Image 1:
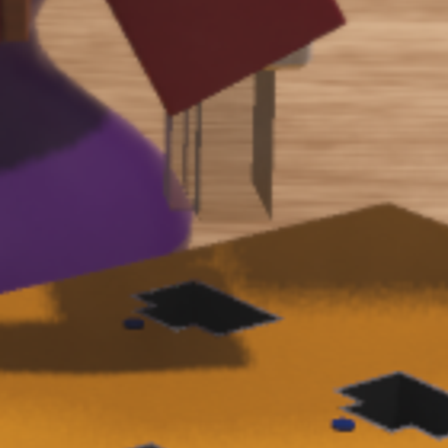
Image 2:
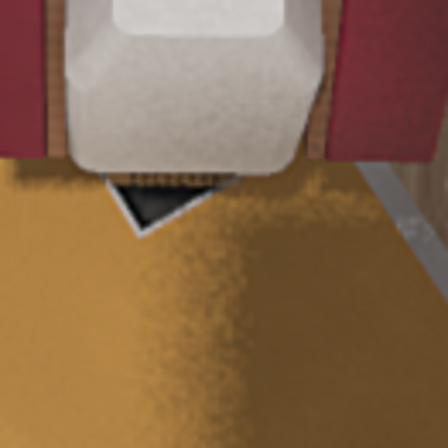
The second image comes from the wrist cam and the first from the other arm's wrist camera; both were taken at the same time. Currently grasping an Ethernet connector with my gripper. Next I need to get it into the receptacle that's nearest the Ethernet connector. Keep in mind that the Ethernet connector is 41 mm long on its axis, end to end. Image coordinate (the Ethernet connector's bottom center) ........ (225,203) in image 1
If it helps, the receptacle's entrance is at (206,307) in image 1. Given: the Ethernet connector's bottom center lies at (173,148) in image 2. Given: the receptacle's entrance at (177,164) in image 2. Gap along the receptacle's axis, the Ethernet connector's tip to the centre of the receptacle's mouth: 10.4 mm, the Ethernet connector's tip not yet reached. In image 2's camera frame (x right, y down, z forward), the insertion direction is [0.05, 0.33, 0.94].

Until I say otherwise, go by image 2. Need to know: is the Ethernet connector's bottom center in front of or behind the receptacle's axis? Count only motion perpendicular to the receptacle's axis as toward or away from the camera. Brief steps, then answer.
Image 2: bottom at (173,148), receptacle at (177,164)
Image 1: bottom at (225,203), receptacle at (206,307)
Let g be the gap along the axis, d the offset away from image 2's camera, and s the offset to the right in image 2
s ≈ -0.6 mm
In image 2 it looks 1.3 mm out along the axis: 0.27 g + 0.96 d + 0.01 s = 1.3
In image 1 it looks 9.6 mm out along the axis: 0.94 g + 0.35 s = 9.6
Solving: g = 10.4 mm, d = -1.6 mm
So: in front
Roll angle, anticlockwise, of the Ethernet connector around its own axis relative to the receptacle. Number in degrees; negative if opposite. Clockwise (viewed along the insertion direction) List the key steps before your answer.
Across its bottom, its midline runs from (105,147) to (240,148)
Matched to the receptacle, that would run from (115,182) to (230,114)
So it's rolled about 32° clockwise
So: -32
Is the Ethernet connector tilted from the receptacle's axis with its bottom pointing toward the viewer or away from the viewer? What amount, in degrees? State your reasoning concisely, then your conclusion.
Bottom at (173,148)
30 mm back along its center line: (189,32)
If it were straight, that would be at (189,32)
The difference has a component of 0.0 px toward the viewer
At about 13.24 px/mm, that's 0.0 / 13.24 = 0.0 mm
Its rear end leans asin(0.0 / 30) = 0° that way
So: 0°
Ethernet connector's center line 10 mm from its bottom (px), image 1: (228,99)
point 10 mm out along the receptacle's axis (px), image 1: (208,205)
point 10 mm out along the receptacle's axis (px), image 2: (182,133)
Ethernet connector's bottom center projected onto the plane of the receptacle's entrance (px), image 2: (168,180)
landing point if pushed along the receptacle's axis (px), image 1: (222,310)
